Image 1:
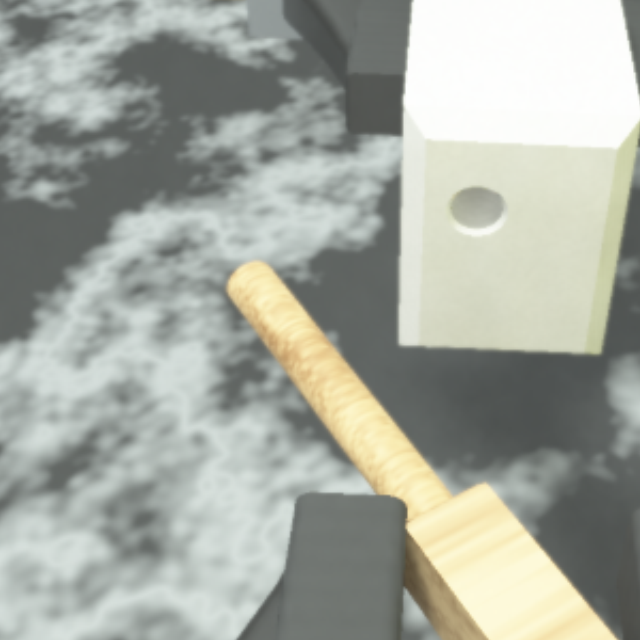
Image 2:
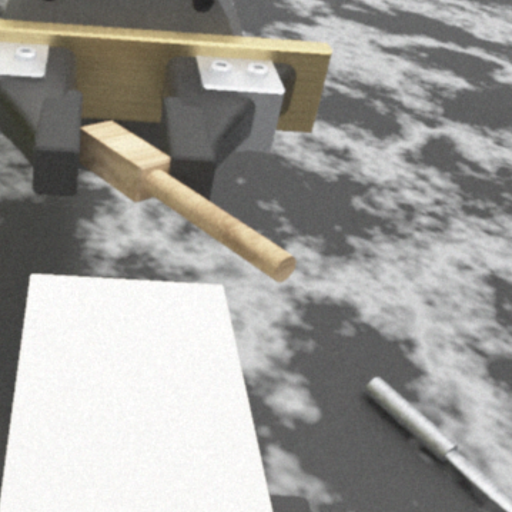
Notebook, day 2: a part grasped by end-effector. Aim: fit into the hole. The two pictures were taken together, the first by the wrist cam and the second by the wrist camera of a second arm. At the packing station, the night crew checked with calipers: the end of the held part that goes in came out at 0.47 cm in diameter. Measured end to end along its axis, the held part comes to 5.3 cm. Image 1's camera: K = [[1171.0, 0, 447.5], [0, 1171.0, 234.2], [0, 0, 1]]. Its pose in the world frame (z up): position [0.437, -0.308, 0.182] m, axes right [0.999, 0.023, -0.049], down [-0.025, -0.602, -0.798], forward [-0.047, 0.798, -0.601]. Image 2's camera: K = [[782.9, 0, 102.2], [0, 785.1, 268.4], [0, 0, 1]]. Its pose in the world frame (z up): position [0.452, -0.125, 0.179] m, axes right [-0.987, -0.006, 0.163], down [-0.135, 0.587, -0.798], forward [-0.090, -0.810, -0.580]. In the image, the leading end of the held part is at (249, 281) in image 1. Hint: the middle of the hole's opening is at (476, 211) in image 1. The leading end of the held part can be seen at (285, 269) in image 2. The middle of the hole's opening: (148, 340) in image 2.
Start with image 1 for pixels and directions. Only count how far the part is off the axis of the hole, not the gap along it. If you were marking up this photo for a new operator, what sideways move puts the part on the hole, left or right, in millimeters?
Right, 21.8 mm
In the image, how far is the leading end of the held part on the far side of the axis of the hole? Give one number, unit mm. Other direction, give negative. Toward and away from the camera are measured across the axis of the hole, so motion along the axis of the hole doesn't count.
-0.8
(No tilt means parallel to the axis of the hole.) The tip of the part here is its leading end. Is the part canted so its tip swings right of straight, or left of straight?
Left
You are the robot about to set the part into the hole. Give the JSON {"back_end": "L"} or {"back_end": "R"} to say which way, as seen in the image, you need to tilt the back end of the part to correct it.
{"back_end": "L"}
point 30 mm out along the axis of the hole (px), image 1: (476, 424)
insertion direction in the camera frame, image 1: [0.02, -0.63, 0.78]
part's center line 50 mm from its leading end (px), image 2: (101, 146)
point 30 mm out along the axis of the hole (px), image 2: (140, 228)
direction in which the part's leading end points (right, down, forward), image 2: [0.57, 0.48, -0.67]
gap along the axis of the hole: 15.8 mm
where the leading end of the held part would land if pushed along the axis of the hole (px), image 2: (307, 333)
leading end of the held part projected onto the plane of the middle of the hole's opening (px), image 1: (272, 182)
